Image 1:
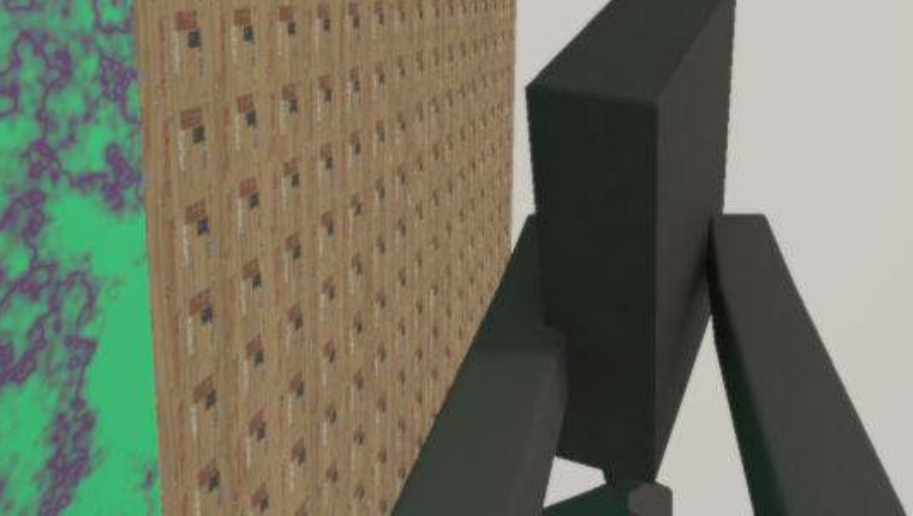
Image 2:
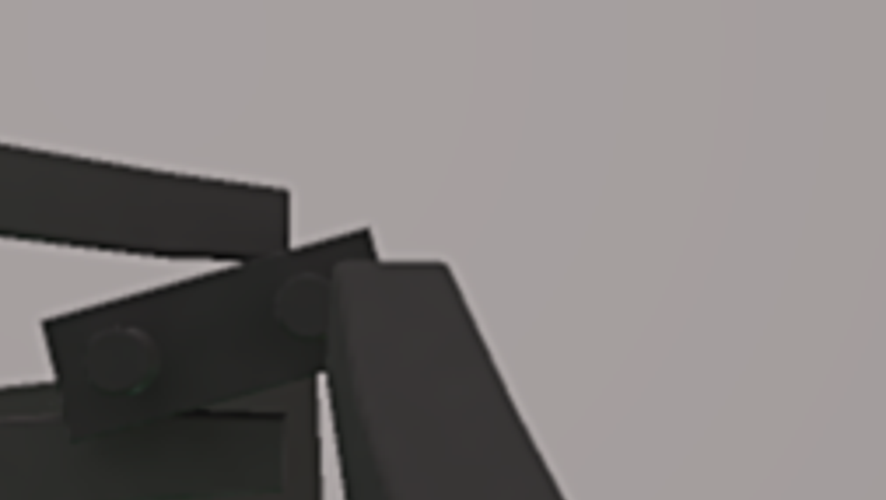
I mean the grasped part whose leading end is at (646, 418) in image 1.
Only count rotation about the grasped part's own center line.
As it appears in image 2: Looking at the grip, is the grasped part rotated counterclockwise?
Yes
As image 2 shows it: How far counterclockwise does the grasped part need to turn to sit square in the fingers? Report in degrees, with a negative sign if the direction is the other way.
-17
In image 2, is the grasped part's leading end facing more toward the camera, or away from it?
Toward
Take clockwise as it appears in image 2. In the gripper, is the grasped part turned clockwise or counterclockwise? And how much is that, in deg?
17° counterclockwise
